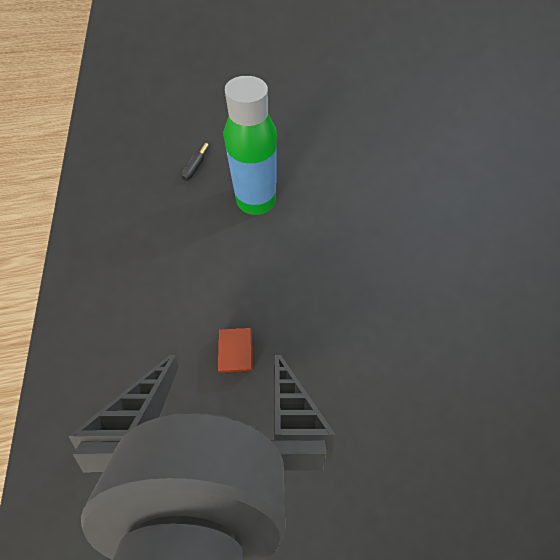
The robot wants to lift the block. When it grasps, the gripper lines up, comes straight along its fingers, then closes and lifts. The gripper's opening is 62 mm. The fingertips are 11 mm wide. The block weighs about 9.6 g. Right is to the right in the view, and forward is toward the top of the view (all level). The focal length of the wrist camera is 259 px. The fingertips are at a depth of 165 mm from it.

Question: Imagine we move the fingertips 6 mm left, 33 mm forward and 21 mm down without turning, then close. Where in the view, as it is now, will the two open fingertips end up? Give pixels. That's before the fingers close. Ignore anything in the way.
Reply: (185, 319) and (267, 319)

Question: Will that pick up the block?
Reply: No

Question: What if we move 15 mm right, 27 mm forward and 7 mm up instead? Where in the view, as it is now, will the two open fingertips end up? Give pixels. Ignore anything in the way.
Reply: (202, 316) and (297, 316)

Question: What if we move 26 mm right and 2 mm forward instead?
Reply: (218, 358) and (314, 358)
